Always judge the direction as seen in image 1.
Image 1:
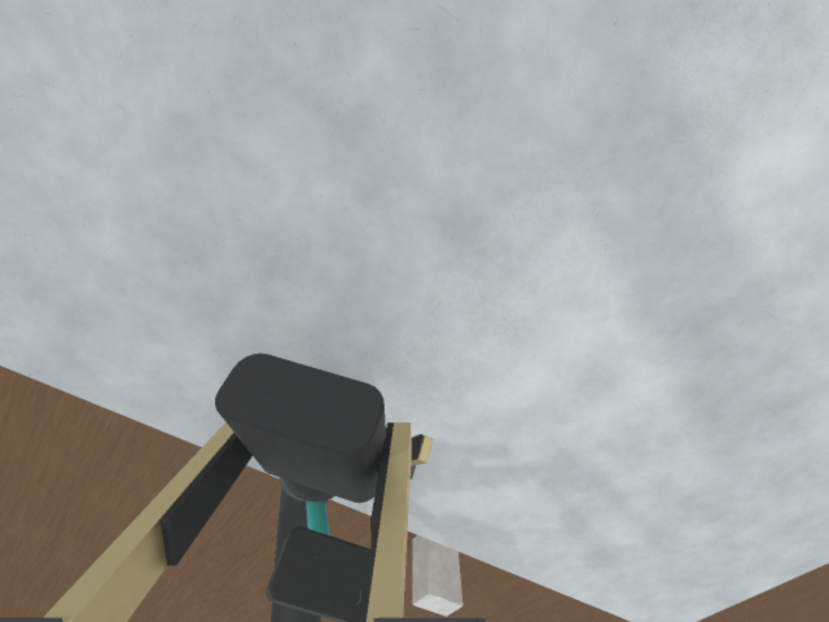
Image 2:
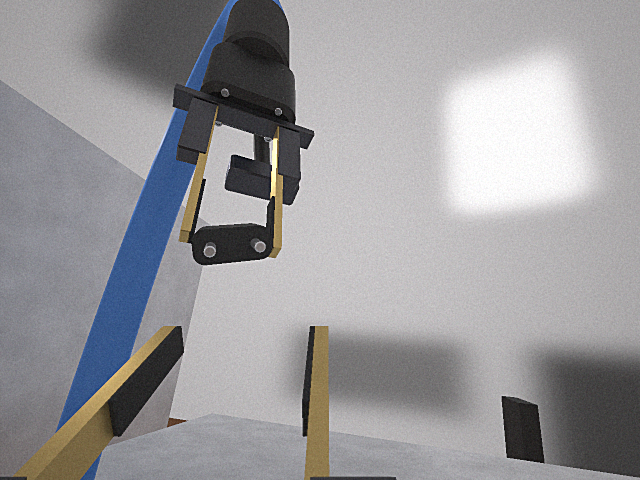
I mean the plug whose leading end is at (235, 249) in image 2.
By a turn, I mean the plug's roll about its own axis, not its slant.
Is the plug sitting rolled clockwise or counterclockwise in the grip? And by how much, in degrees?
16 degrees clockwise

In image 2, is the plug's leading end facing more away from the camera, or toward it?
toward
